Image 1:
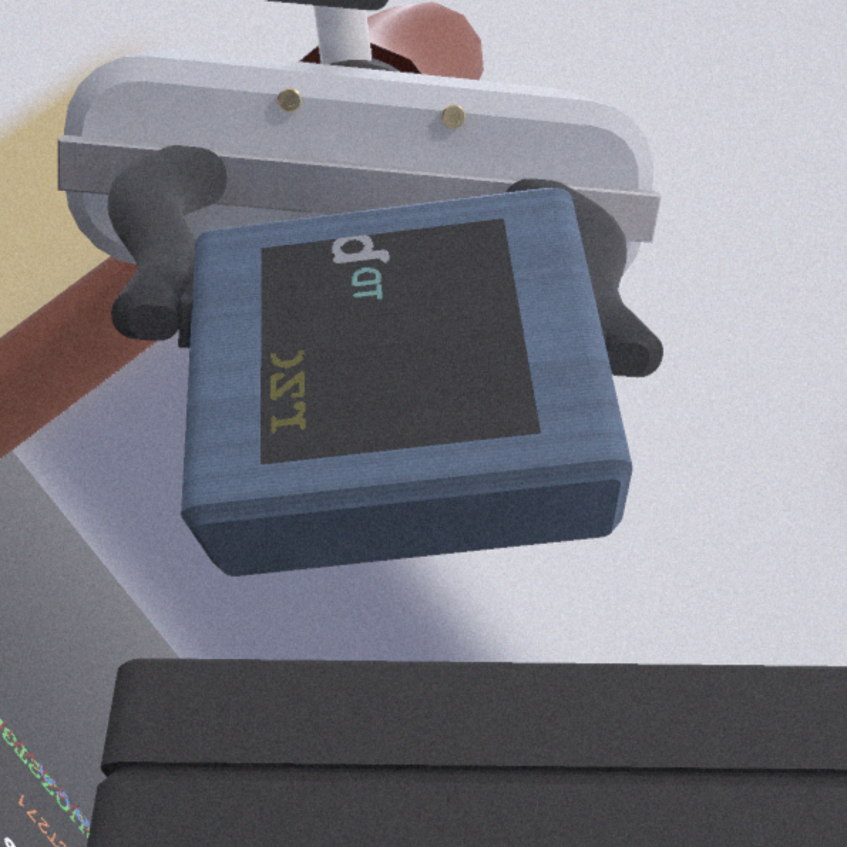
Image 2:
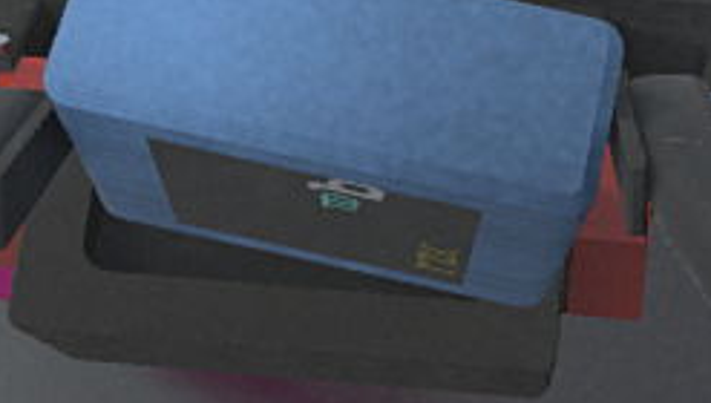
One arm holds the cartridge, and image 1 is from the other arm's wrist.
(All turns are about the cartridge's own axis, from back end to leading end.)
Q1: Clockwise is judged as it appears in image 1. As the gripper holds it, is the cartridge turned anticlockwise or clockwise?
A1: anticlockwise
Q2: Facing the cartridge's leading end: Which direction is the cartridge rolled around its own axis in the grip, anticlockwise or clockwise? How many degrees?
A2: 12.8 degrees anticlockwise
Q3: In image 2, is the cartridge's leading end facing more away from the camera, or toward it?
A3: away
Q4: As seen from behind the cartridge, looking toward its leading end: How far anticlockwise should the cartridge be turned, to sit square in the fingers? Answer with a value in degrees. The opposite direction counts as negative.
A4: 12.8
